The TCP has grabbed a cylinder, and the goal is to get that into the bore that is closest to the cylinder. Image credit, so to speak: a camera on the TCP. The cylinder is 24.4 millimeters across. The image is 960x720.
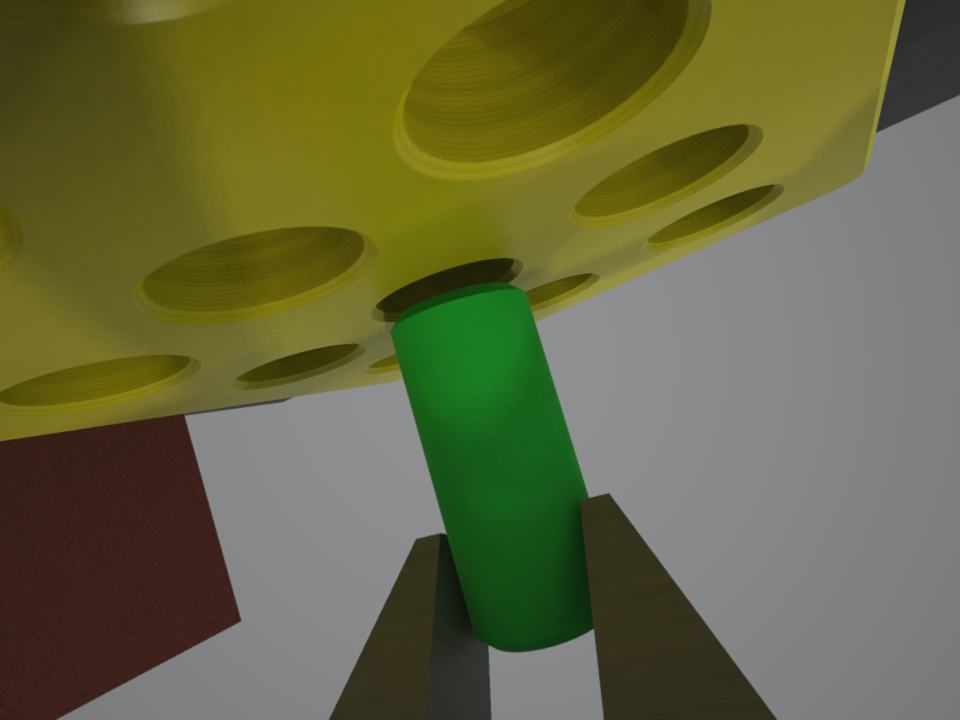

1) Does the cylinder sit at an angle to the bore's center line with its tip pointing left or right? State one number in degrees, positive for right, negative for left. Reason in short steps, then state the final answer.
Tip at (455, 303)
50 mm back along its center line: (539, 590)
If it were straight, that would be at (553, 587)
The difference has a component of 13.6 px left
At about 6.11 px/mm, that's 13.6 / 6.11 = 2.2 mm
Its tail end leans asin(2.2 / 50) = 3° that way, so its tip points right
Final answer: 3

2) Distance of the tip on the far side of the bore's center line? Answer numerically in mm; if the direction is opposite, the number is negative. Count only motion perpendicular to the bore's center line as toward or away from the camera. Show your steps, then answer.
Tip at (455, 303), bore at (448, 292)
Gap along the axis ≈ 1.9 mm
Pushed straight in, it lands at (452, 293)
Its miss has a component of 2.6 px to the far side
Scale that way ≈ 1.41 px/mm
Offset = 2.6 / 1.41 = 1.8 mm
Final answer: 1.8

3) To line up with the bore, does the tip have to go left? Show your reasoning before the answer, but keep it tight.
Tip at (455, 303), bore at (448, 292)
Gap along the axis ≈ 1.9 mm
Pushed straight in, it lands at (452, 293)
Its miss has a component of 3.6 px right
Scale that way ≈ 5.81 px/mm
Offset = 3.6 / 5.81 = 0.6 mm
Final answer: yes
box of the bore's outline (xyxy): [378, 261, 515, 319]
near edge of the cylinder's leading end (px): (451, 290)
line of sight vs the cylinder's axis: 78°
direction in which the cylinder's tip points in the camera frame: [-0.28, -0.95, 0.11]
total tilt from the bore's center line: 3°
